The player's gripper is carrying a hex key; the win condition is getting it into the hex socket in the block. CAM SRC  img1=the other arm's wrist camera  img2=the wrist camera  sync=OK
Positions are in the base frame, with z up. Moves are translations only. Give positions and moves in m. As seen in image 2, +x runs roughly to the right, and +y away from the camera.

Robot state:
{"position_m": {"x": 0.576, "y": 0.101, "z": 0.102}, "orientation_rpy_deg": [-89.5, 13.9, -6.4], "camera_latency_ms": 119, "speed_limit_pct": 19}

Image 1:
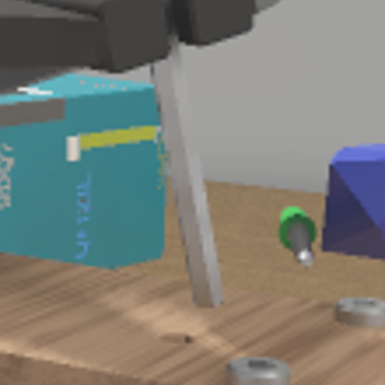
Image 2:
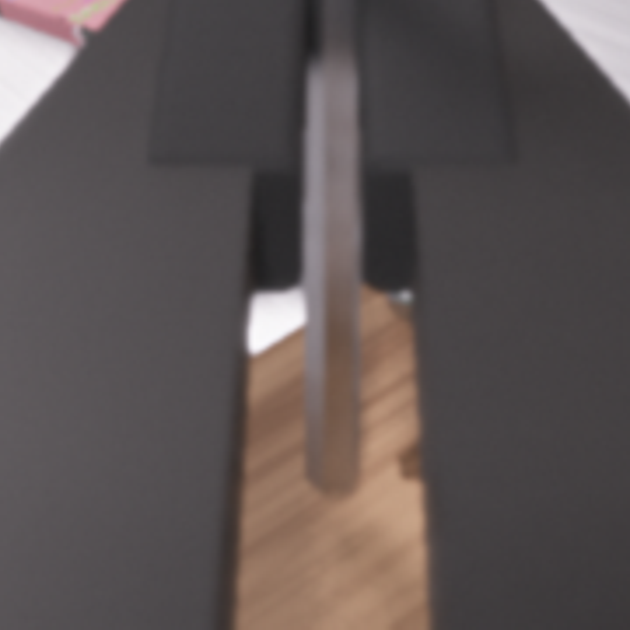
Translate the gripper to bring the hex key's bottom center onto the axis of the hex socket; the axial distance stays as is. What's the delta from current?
{"x": 0.006, "y": 0.002, "z": 0.000}

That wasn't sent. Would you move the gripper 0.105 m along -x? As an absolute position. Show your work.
Now at {"x": 0.576, "y": 0.101, "z": 0.102}
Move by {"x": -0.105, "y": 0.000, "z": 0.000}
x: 0.576 - 0.105 = 0.471
y: 0.101 + 0.000 = 0.101
z: 0.102 + 0.000 = 0.102
Answer: {"x": 0.471, "y": 0.101, "z": 0.102}
